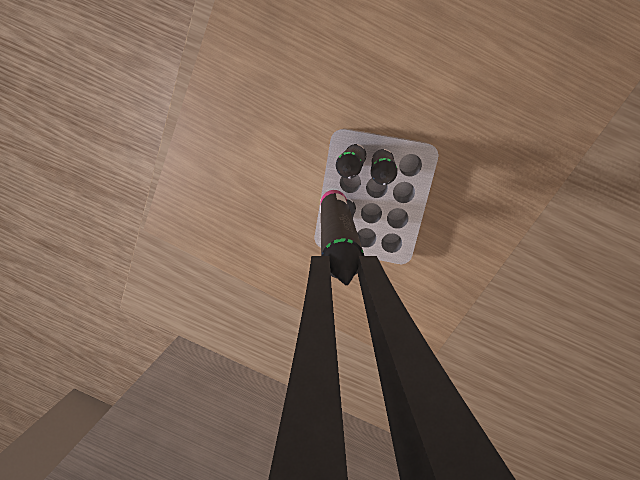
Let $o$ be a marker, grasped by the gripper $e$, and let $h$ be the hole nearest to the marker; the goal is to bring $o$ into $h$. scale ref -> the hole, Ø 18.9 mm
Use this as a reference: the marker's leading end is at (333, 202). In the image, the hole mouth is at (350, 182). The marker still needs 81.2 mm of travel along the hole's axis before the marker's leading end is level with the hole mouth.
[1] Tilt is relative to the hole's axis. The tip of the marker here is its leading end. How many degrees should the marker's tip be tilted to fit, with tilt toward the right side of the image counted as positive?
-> 9°

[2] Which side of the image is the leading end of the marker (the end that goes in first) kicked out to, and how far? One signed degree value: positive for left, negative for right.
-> 9°

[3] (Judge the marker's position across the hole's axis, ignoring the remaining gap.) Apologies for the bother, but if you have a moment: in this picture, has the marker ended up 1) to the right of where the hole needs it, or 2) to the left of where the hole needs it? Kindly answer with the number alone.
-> 2

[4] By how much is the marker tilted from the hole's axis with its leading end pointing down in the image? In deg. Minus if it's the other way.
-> -1

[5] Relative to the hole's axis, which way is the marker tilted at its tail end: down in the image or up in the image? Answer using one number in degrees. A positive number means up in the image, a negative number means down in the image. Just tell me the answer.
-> -1
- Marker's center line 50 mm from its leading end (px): (337, 223)
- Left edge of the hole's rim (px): (339, 182)
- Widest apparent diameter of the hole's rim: 21 px
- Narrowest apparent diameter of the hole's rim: 21 px
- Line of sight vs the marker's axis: 13°
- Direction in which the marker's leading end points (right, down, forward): [0.00, -0.32, 0.95]
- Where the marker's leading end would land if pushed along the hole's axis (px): (344, 183)
